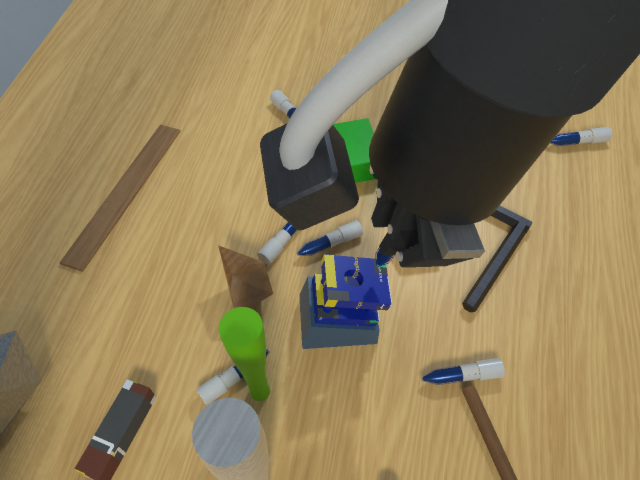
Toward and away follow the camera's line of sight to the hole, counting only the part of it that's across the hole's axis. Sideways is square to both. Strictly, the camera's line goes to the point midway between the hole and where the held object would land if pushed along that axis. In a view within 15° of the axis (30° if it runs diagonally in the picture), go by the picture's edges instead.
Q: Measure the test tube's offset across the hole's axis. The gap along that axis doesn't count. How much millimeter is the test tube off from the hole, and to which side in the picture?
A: 7.6 mm to the right
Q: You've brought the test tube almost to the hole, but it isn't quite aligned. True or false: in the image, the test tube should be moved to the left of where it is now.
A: True
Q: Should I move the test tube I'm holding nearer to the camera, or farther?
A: I should move it nearer.
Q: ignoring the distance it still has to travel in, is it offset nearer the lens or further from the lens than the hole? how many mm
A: further from the lens, 8.5 mm
